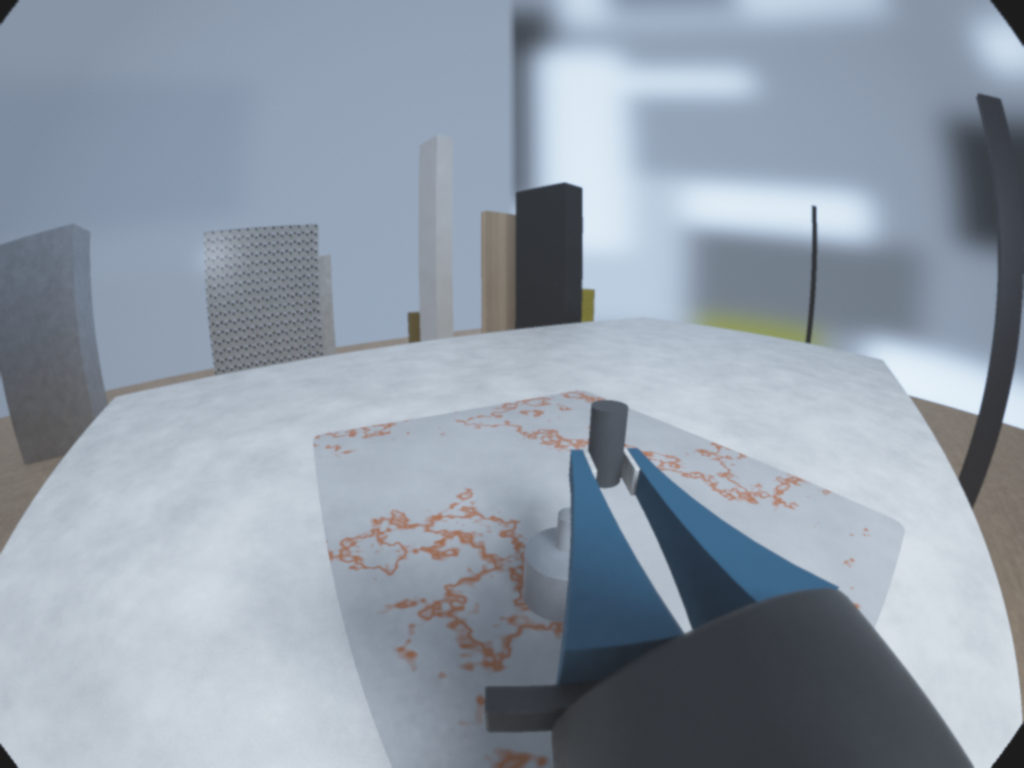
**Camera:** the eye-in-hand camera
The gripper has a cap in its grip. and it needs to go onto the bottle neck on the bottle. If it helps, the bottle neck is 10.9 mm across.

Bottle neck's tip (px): (571, 514)
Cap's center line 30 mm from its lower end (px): (609, 409)
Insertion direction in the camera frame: [0.00, 0.96, 0.27]
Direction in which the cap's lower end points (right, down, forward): [0.01, 0.96, 0.27]
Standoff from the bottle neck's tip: 16.1 mm
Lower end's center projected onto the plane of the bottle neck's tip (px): (598, 512)
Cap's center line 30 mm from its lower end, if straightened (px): (610, 409)
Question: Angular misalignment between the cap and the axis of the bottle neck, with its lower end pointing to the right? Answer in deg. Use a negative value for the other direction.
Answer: 1
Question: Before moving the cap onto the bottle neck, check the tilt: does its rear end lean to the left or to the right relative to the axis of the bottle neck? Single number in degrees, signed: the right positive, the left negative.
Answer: -1
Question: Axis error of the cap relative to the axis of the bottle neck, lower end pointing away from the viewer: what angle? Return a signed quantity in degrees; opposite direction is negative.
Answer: 0
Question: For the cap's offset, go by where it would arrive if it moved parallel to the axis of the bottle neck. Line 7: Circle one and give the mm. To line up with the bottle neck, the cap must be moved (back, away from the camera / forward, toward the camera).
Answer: Forward, toward the camera, 3.1 mm
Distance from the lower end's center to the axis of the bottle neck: 11.9 mm
